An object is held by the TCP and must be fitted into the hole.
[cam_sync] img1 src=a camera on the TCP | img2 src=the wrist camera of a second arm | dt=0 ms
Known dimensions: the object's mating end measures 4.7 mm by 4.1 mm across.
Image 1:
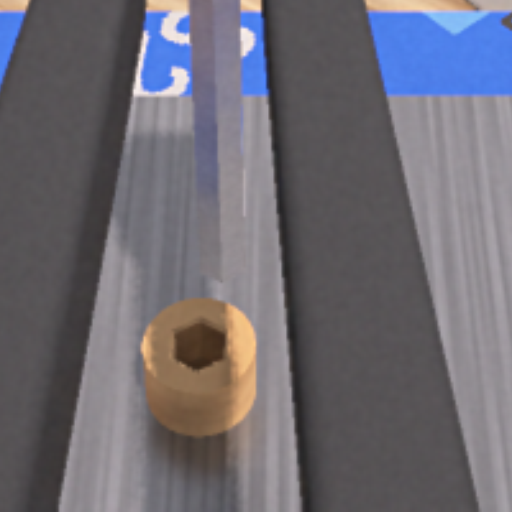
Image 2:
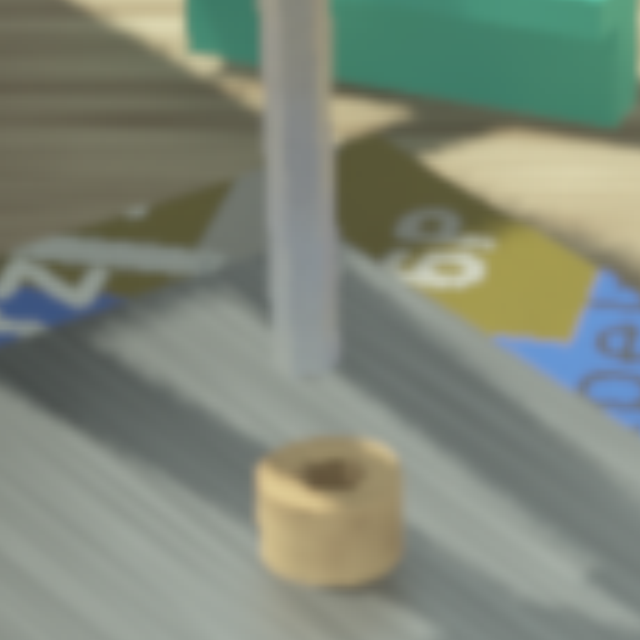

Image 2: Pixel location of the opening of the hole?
[330, 472]
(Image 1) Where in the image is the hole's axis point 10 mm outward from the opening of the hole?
[195, 275]
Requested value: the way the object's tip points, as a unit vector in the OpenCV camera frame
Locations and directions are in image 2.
[0.00, 0.78, 0.62]
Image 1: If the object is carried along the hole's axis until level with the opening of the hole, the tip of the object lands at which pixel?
[225, 335]
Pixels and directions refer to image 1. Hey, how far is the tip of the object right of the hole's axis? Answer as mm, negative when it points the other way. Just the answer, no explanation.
2.5
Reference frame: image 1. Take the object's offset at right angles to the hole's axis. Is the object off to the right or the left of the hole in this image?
The right
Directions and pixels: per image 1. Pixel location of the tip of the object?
[223, 264]
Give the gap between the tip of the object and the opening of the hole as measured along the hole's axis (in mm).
10.4 mm
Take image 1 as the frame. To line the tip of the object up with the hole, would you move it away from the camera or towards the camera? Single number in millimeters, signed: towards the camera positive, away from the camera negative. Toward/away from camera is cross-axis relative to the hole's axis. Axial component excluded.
0.8
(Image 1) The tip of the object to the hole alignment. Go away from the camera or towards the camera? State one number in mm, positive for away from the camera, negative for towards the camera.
-0.8
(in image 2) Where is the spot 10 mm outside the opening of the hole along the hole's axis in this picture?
[326, 355]
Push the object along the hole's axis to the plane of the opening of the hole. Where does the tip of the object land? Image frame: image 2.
[310, 487]
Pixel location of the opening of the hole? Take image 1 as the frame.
[199, 344]
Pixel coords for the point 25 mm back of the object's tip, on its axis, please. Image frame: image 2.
[296, 48]
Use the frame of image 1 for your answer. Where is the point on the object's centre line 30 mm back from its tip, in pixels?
[215, 23]
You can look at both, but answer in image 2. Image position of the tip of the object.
[306, 365]
